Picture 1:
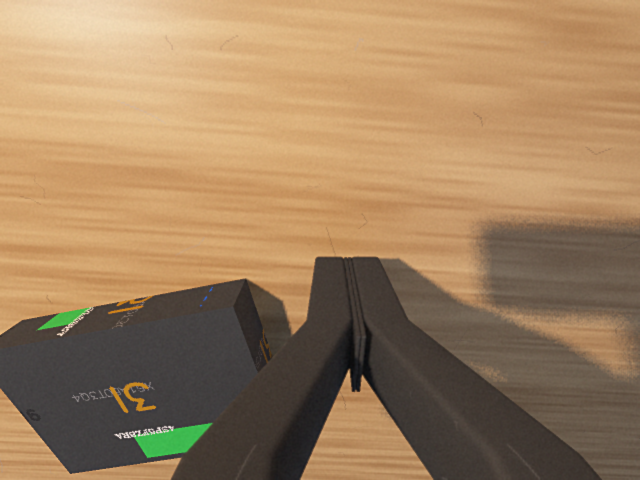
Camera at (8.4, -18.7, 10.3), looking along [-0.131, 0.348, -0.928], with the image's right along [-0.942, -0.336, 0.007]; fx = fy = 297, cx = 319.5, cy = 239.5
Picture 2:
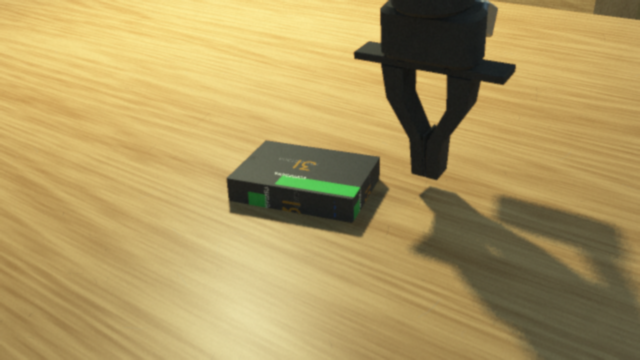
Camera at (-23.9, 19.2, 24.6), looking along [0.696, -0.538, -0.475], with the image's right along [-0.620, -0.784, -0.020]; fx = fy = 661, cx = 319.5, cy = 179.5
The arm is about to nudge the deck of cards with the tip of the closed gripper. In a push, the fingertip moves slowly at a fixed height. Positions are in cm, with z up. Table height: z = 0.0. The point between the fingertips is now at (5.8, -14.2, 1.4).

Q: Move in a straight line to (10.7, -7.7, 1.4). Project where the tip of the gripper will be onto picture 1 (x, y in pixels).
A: (170, 379)

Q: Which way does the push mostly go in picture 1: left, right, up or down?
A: left

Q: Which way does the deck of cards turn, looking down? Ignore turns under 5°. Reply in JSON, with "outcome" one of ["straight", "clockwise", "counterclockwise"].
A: {"outcome": "straight"}

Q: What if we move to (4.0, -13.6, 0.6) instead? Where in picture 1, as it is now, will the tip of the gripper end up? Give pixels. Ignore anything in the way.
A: (381, 296)

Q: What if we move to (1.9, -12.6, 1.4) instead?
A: (427, 346)
